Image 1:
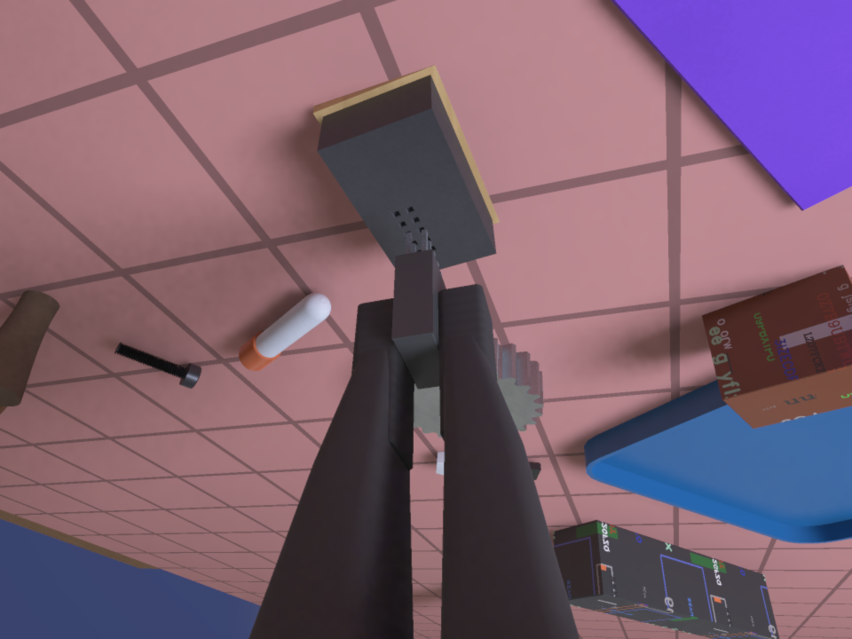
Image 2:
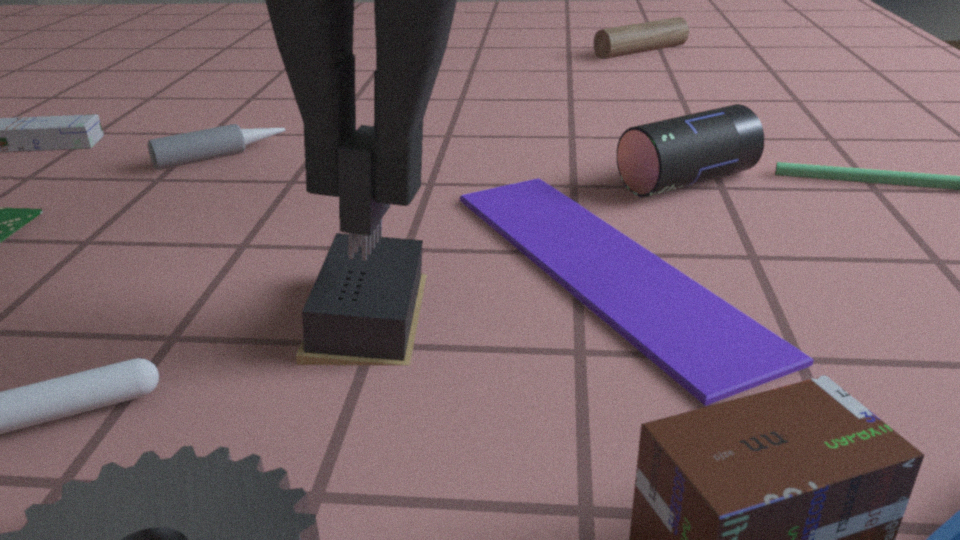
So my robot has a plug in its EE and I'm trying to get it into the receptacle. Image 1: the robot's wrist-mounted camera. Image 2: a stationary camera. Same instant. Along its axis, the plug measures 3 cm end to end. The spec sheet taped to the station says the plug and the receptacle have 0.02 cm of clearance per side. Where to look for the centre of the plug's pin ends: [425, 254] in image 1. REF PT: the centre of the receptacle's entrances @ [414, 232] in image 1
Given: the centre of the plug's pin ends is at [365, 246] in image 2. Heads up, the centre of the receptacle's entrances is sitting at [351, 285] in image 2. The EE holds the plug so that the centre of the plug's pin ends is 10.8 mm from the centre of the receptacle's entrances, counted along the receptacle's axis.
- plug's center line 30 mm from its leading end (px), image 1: [424, 363]
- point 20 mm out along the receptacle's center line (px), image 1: [414, 294]
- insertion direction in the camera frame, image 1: [-0.01, -0.79, 0.61]
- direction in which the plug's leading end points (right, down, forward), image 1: [0.00, -0.79, 0.62]
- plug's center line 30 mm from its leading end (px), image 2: [365, 137]
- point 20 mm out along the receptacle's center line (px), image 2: [351, 217]
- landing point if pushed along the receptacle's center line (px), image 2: [365, 282]
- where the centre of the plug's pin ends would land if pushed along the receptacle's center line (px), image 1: [424, 222]

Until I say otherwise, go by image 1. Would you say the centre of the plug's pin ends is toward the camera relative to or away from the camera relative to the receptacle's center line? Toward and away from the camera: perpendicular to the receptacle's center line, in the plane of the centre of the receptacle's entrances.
toward

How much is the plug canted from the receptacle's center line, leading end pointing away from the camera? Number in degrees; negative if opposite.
0.3

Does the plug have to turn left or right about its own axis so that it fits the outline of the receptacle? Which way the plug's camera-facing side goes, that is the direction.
left

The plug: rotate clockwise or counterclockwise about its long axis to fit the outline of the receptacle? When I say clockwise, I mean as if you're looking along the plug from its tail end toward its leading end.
counterclockwise

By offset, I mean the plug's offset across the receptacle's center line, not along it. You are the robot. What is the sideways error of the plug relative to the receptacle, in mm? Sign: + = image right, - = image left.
+2.4 mm

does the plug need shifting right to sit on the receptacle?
no

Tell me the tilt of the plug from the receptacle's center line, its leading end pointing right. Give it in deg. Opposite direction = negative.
0.7
